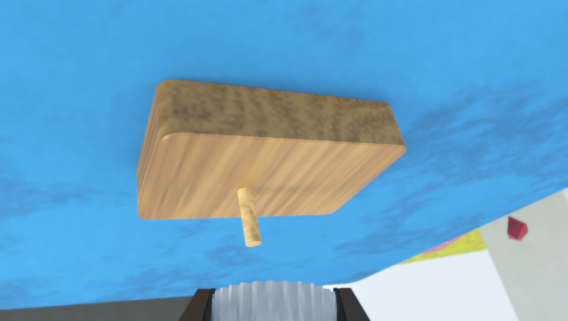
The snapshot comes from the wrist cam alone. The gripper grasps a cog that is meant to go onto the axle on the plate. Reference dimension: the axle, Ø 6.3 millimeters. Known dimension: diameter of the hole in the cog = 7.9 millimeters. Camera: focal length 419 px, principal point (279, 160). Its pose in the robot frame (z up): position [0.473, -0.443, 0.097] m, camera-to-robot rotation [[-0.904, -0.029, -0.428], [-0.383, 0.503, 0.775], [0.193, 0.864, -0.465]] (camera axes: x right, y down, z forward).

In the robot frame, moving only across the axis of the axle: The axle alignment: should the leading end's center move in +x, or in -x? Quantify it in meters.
0.0001 m +x
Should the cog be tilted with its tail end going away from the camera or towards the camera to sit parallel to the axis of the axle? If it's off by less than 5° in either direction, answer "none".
none
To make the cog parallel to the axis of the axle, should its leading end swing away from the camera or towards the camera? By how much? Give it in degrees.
3.2° towards
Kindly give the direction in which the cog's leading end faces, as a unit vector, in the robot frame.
[-0.19, -0.02, -0.98]
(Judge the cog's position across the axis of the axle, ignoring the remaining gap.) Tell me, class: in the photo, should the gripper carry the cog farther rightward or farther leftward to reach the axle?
It should carry it farther leftward.
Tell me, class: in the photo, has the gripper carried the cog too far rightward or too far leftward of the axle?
It has carried it too far rightward.
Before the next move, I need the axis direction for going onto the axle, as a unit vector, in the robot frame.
[0.00, 0.00, -1.00]
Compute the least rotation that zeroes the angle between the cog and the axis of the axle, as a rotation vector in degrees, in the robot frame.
[1, -11, 0]
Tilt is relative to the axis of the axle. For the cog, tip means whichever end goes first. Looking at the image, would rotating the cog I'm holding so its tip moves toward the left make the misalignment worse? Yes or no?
No
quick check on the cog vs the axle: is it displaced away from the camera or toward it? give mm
toward the camera, 9.4 mm
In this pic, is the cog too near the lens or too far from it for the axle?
Too near
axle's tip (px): (253, 244)
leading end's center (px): (274, 297)
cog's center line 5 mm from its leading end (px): (274, 311)
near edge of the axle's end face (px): (253, 241)
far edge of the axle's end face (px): (254, 246)
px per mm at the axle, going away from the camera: 0.8
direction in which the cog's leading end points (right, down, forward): [-0.01, -0.85, 0.52]
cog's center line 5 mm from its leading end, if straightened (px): (276, 311)
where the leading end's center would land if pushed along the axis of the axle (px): (262, 234)
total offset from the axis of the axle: 0.0103 m
